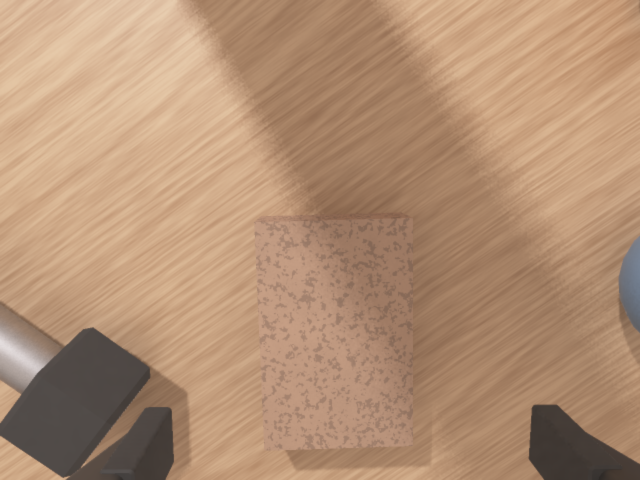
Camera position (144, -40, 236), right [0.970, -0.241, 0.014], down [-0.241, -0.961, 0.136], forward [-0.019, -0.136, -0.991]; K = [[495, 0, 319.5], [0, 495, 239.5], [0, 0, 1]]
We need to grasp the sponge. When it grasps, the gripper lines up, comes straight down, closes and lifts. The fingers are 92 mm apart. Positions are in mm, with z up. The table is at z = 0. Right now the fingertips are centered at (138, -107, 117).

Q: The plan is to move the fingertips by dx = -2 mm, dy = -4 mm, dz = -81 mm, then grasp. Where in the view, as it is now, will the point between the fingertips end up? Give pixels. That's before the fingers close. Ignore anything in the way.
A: (334, 342)

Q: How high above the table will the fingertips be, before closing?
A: 35 mm

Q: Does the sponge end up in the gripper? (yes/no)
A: no
